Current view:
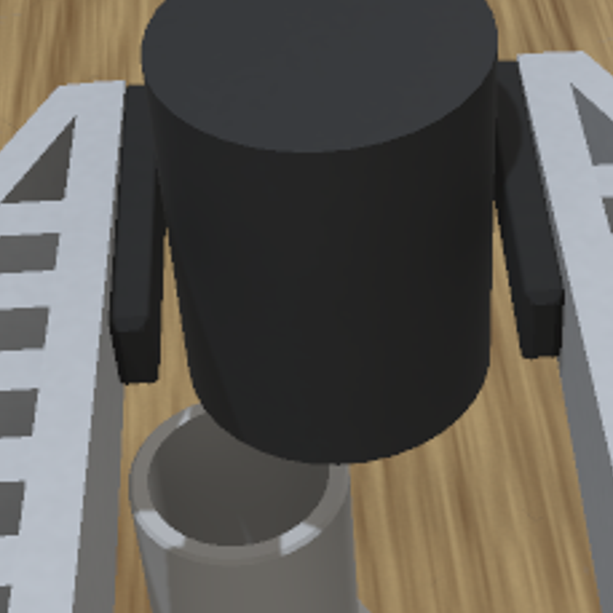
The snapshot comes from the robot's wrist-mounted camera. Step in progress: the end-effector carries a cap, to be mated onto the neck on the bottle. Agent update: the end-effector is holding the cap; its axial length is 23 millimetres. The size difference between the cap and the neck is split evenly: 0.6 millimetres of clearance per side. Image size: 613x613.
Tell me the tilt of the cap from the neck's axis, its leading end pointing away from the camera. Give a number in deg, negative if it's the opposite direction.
0.4
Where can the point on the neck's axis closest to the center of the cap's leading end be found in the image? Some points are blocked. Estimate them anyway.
(228, 398)
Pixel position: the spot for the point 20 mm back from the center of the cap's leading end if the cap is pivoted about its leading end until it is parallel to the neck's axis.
(322, 89)
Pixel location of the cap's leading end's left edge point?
(189, 367)
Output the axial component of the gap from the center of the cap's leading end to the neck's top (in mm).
6.9 mm
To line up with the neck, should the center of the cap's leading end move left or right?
left
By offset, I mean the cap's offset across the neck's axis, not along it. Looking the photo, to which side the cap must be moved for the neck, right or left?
Left
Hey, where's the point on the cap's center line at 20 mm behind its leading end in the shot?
(322, 90)
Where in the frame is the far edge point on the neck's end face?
(232, 392)
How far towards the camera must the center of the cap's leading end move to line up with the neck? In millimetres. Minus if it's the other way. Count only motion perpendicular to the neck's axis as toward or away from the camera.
2.9
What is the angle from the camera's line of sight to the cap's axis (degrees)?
43.8 degrees
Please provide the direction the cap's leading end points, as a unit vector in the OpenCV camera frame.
[0.05, 0.72, 0.70]
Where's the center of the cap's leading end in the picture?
(339, 352)
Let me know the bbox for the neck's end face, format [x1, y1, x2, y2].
[128, 391, 349, 563]
